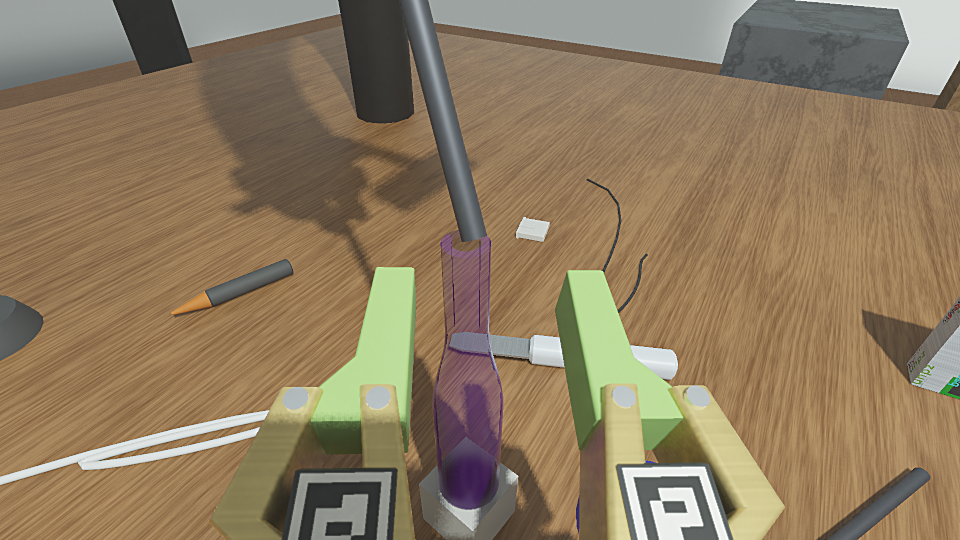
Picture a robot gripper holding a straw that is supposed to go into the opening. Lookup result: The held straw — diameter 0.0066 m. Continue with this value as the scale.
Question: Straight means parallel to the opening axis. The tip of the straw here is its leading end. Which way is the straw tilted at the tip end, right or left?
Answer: Right
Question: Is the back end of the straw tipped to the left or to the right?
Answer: left
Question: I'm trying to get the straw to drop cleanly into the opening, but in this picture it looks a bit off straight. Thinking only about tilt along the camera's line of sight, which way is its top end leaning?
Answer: Away from the camera
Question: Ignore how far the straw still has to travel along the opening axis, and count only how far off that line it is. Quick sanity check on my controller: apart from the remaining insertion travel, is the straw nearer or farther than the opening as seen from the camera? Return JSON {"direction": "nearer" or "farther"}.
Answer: {"direction": "nearer"}
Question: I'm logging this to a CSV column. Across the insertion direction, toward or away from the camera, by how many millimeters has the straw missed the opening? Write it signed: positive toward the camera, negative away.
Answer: 3.1
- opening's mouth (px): [465, 242]
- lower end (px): [474, 238]
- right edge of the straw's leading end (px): [487, 234]
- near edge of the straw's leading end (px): [472, 240]
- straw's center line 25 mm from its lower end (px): [448, 138]
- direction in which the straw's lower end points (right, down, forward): [0.24, 0.95, 0.20]
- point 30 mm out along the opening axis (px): [464, 132]
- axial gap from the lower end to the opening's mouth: 3.5 mm
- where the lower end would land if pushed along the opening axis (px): [474, 249]
